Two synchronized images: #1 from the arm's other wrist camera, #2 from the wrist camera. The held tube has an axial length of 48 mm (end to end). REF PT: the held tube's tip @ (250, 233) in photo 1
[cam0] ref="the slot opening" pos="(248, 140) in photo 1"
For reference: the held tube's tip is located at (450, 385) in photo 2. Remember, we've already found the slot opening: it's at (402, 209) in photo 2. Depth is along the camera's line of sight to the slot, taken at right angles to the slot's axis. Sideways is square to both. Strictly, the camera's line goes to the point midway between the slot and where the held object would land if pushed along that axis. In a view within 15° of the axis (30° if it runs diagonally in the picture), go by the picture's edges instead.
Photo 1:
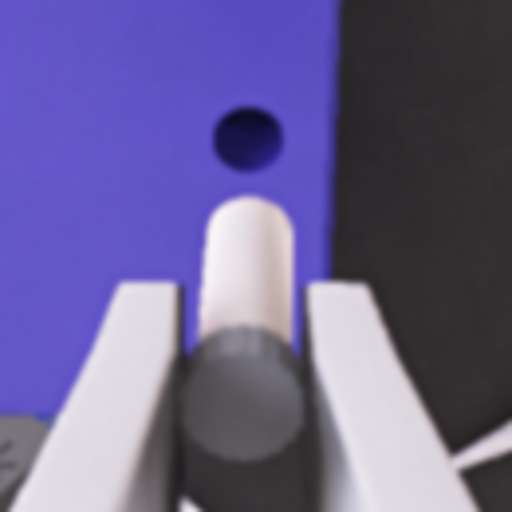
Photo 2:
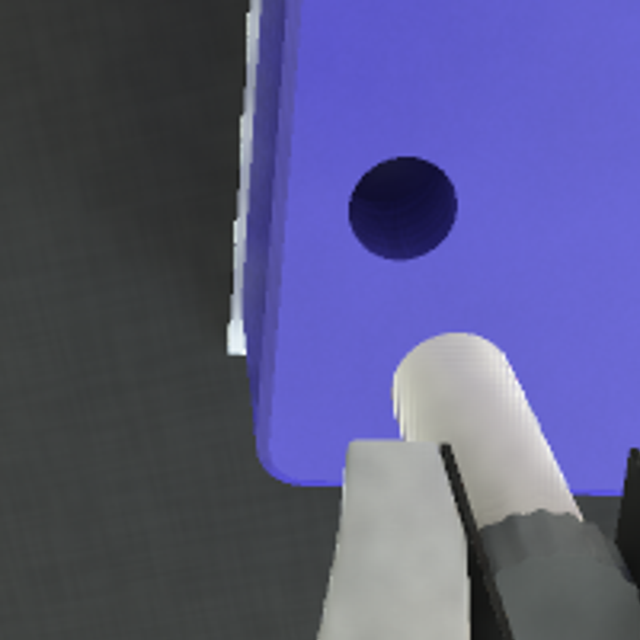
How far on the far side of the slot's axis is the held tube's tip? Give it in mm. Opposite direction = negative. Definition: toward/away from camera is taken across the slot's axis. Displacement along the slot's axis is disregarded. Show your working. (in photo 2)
Photo 2: leading end at (450, 385), slot at (402, 209)
Photo 1: leading end at (250, 233), slot at (248, 140)
Let g be the gap along the axis, d the offset away from photo 2's camera, and s the offset to the right in photo 2
s ≈ -1.2 mm
In photo 2 it looks 17.6 mm out along the axis: 0.34 g + 0.94 d + 0.01 s = 17.6
In photo 1 it looks 13.5 mm out along the axis: 0.37 g - 0.86 d + 0.34 s = 13.5
Solving: g = 44.1 mm, d = 2.8 mm
Final answer: +2.8
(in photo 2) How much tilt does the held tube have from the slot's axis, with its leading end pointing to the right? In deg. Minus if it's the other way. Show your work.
Leading end at (450, 385)
30 mm back along its center line: (507, 529)
If it were straight, that would be at (497, 529)
The difference has a component of 9.2 px to the right
At about 12.17 px/mm, that's 9.2 / 12.17 = 0.8 mm
Its rear end leans asin(0.8 / 30) = 2° that way, so its leading end points to the left
Final answer: -2
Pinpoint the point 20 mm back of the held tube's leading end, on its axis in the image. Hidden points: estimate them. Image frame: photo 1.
(247, 297)
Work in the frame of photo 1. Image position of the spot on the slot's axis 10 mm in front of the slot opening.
(248, 162)
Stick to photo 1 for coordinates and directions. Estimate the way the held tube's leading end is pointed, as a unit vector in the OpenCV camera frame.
[0.06, -0.40, 0.91]
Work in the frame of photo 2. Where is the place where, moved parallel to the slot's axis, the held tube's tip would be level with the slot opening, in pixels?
(400, 234)
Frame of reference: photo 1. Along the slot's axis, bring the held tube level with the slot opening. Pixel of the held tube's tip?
(248, 123)
